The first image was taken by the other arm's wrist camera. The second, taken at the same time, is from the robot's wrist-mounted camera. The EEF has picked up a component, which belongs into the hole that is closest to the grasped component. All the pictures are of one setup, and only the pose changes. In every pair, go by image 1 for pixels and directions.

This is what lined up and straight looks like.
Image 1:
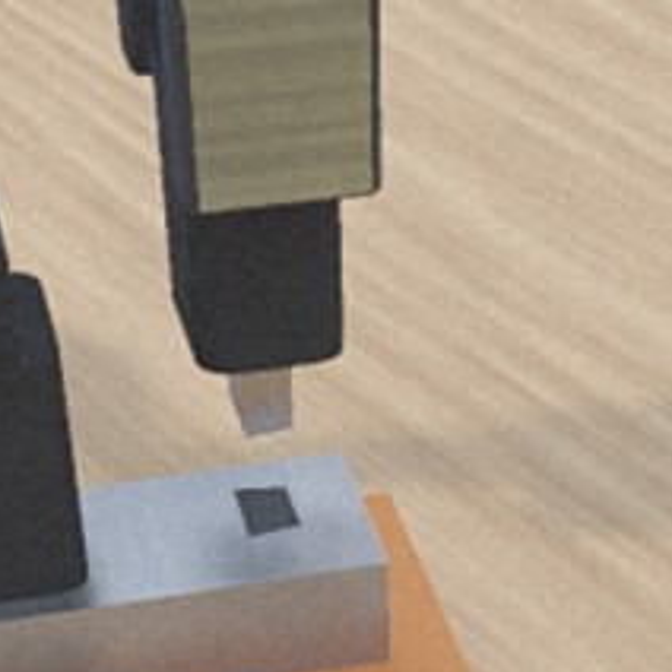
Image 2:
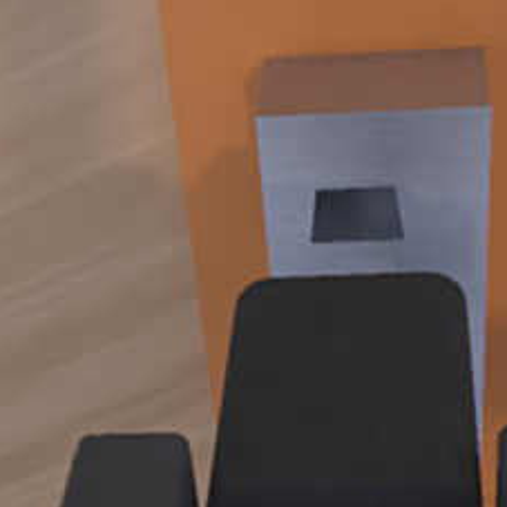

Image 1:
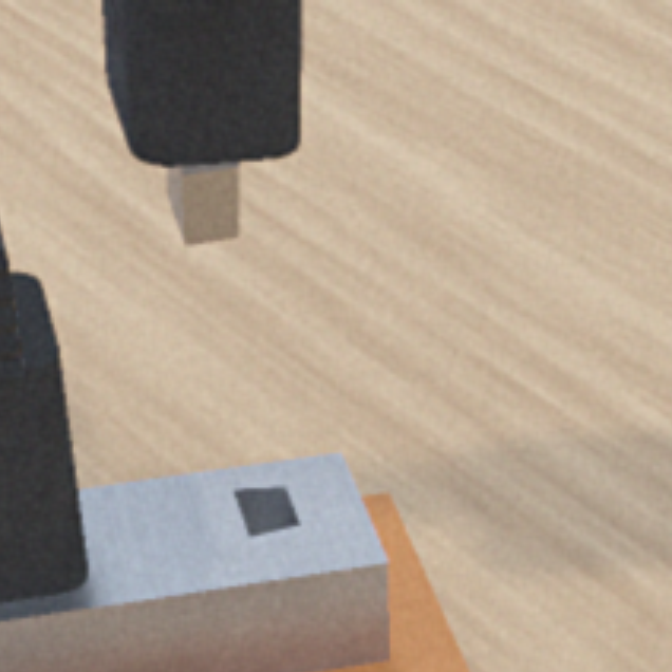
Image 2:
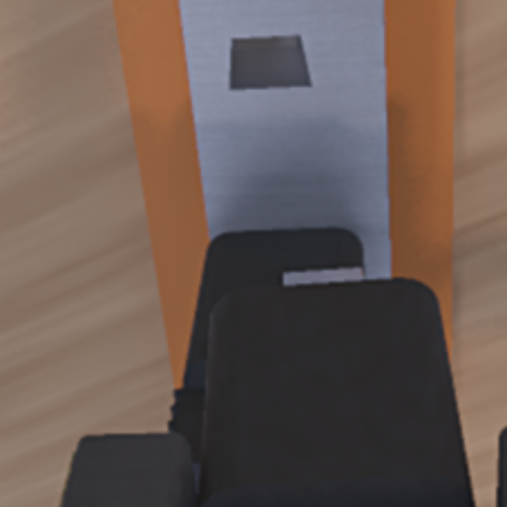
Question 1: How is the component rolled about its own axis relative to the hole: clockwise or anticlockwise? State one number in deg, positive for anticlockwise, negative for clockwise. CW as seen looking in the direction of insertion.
0

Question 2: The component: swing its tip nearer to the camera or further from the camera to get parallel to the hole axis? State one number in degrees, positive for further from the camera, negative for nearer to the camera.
-3
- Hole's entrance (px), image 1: (267, 509)
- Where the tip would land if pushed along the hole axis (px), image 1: (228, 554)
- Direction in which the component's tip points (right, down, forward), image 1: [-0.07, 0.68, 0.73]

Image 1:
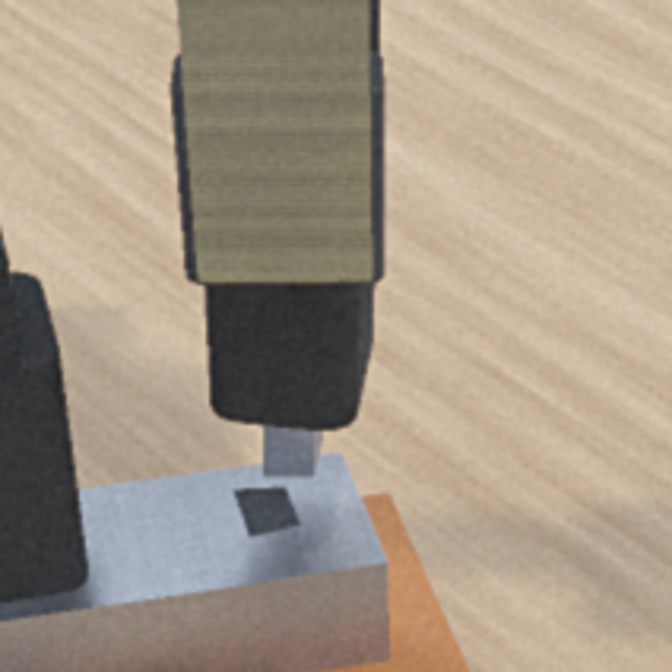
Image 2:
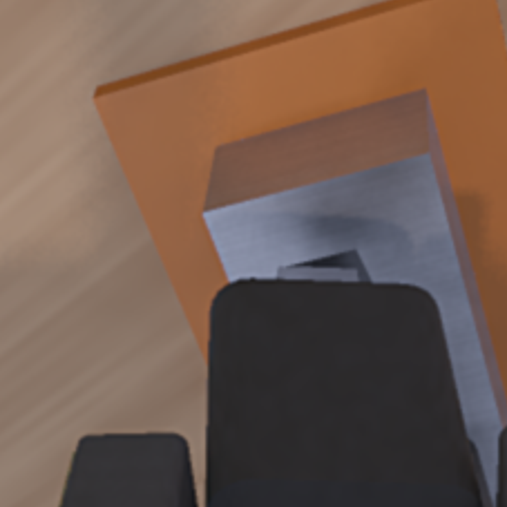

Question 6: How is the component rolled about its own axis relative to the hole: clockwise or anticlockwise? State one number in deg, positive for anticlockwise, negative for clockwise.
-21

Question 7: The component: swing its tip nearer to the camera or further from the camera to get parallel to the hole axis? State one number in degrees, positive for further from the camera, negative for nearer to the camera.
-5
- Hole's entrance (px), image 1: (267, 509)
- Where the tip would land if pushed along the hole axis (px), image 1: (297, 505)
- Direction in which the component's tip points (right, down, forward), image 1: [-0.04, 0.65, 0.76]

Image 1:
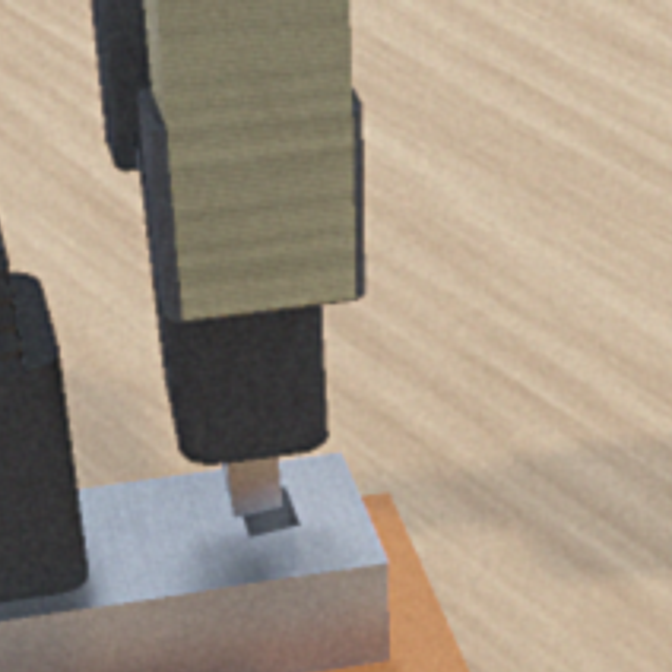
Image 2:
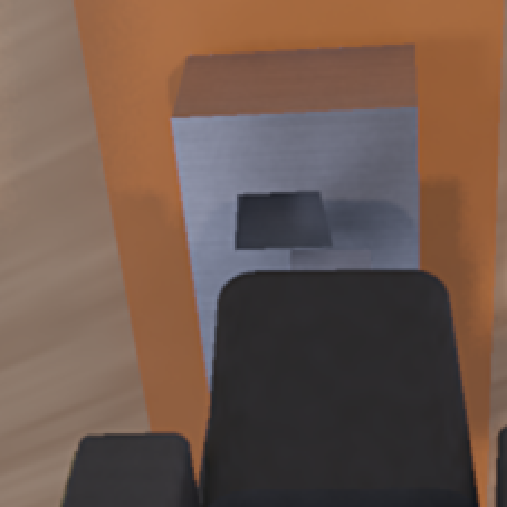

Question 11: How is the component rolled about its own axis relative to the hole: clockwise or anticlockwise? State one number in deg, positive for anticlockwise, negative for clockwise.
-4

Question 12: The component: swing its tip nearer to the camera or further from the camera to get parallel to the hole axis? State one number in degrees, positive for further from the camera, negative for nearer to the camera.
-3
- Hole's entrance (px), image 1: (267, 509)
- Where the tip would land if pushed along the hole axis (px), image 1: (255, 536)
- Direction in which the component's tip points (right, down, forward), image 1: [0.00, 0.67, 0.74]

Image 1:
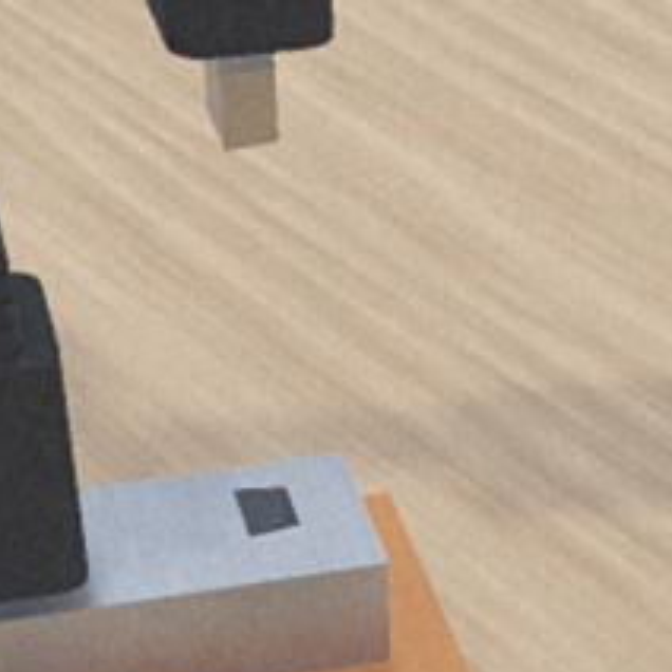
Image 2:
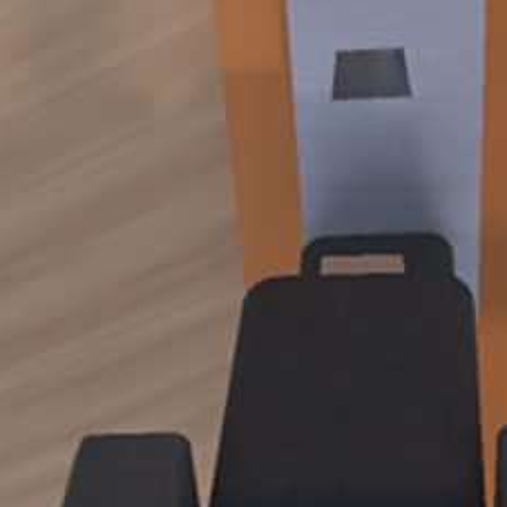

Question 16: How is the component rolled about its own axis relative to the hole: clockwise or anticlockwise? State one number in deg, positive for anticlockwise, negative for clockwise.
0

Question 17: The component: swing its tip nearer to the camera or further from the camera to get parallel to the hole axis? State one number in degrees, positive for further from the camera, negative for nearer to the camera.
1
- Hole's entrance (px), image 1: (267, 509)
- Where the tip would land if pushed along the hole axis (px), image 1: (265, 509)
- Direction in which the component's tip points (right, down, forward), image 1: [-0.01, 0.72, 0.69]

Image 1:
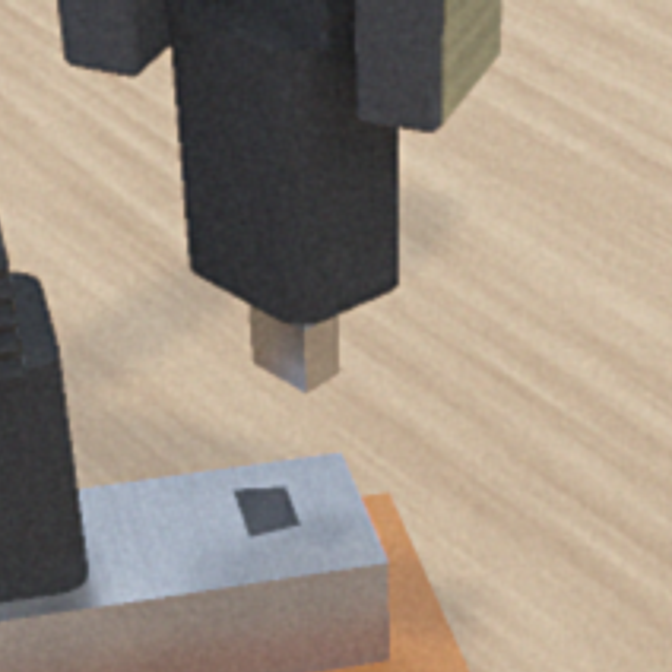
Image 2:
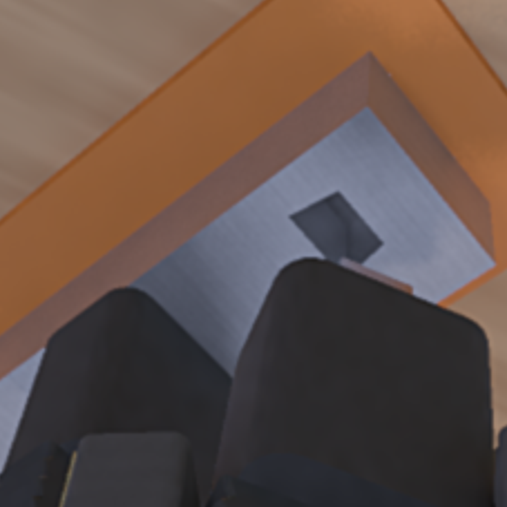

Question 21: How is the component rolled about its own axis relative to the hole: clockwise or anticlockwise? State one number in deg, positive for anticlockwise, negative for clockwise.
28

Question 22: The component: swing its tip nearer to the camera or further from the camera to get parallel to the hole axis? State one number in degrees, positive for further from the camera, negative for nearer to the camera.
2
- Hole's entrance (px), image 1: (267, 509)
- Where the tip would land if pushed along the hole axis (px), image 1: (303, 501)
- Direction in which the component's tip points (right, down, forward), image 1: [-0.01, 0.73, 0.68]
